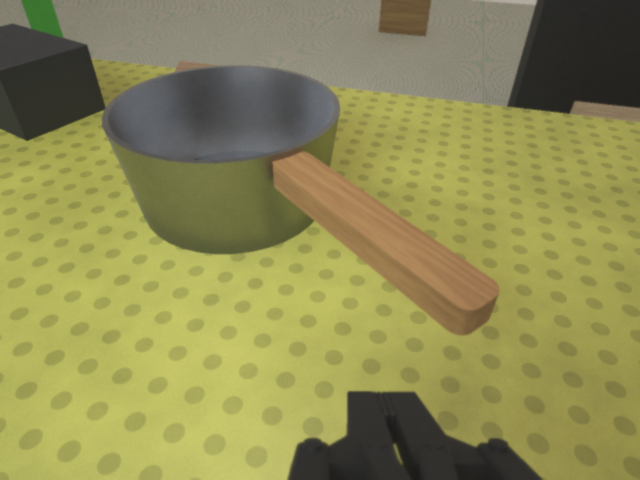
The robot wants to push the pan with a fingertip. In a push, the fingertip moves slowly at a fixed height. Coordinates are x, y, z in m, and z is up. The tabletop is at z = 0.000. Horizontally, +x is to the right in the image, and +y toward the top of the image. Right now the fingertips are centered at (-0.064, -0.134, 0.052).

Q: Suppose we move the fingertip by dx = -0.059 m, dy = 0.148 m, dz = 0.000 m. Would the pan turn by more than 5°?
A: No.
